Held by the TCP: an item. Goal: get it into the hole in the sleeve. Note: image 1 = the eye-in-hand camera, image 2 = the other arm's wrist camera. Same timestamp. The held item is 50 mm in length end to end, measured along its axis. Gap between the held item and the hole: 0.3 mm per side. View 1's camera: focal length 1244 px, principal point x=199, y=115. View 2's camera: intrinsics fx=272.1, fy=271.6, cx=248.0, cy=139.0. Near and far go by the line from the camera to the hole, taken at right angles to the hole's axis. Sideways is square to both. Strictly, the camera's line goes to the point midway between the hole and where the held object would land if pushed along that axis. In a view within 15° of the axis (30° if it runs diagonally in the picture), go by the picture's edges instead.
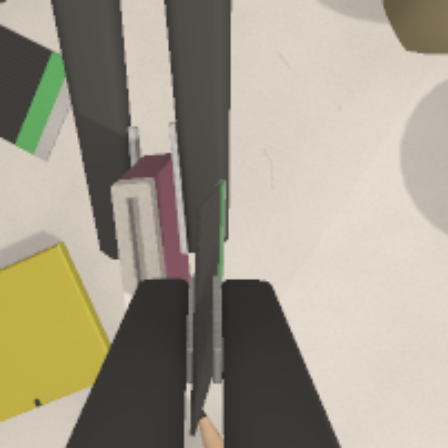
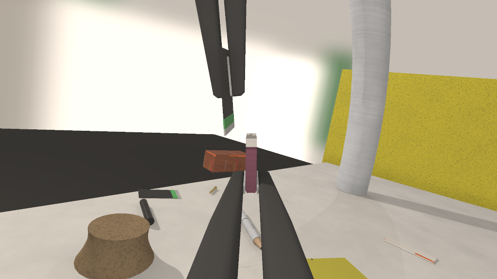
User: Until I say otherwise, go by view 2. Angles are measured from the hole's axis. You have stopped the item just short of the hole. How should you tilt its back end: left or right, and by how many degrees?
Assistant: Right, 3°
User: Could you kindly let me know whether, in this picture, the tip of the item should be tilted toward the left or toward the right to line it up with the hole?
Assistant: The tip should be tilted toward the left.
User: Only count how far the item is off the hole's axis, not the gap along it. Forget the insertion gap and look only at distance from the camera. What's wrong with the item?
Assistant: Too close to the camera.
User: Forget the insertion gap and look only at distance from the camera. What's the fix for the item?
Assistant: Move it away from the camera.
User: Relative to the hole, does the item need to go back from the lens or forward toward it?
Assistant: Back from the lens, 1.9 mm.
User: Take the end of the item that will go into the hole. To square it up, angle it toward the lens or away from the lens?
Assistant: Toward the lens
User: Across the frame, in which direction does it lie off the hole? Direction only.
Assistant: left
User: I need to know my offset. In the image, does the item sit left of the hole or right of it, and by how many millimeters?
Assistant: Left of it, 14.0 mm
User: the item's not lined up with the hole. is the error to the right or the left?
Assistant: to the left
